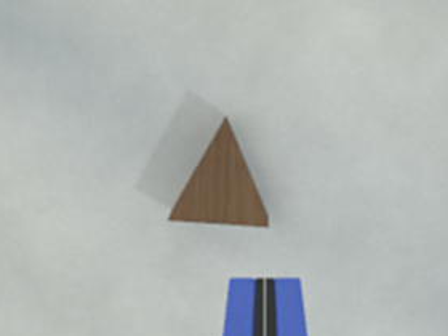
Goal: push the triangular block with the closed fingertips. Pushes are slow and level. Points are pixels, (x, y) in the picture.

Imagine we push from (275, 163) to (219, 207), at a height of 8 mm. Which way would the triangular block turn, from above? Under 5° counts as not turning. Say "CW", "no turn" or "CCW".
CW

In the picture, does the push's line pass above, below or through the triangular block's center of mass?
Below it

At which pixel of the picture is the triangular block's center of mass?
(221, 186)

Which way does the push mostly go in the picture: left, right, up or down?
left
